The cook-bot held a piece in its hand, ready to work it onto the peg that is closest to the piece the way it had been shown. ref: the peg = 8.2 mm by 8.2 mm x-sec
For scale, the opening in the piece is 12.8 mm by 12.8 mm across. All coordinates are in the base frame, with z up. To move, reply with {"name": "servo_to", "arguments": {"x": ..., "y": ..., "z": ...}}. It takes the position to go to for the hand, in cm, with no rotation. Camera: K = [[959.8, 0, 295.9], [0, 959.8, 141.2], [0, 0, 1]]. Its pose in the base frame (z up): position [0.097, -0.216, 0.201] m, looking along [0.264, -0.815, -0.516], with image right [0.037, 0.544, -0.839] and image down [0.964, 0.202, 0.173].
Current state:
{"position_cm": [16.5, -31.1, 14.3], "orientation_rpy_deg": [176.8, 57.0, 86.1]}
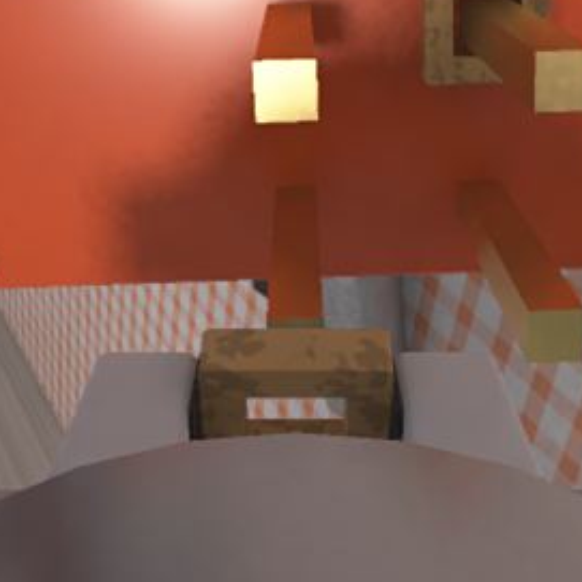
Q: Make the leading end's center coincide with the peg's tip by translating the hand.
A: {"name": "servo_to", "arguments": {"x": 16.5, "y": -32.1, "z": 13.6}}

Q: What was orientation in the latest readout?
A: [176.8, 57.0, 86.1]
